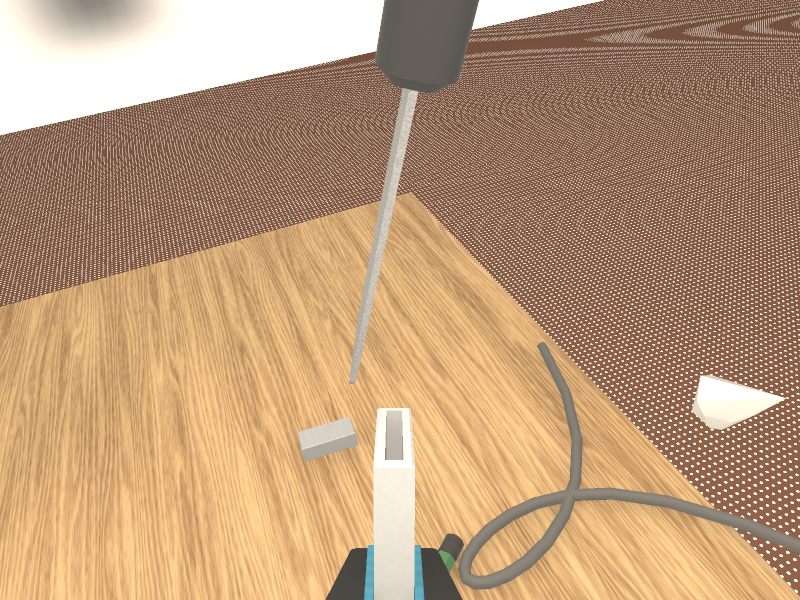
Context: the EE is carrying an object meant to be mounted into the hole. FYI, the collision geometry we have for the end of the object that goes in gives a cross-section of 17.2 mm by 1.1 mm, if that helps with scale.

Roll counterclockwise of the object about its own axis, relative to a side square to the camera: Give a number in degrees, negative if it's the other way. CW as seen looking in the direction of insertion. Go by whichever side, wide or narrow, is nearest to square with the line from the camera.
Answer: 3

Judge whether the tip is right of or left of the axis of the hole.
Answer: left

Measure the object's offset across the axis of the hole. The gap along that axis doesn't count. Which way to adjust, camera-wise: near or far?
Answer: Near.

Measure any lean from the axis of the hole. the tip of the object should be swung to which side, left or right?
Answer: right

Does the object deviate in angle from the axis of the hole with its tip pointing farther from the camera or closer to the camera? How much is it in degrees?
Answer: farther, 32°

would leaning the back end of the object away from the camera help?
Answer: yes
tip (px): (351, 373)
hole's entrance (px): (394, 433)
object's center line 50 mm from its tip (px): (398, 144)
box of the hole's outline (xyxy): [384, 410, 403, 460]
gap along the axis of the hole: 1.6 mm
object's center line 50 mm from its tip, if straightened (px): (347, 102)
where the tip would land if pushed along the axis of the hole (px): (351, 381)
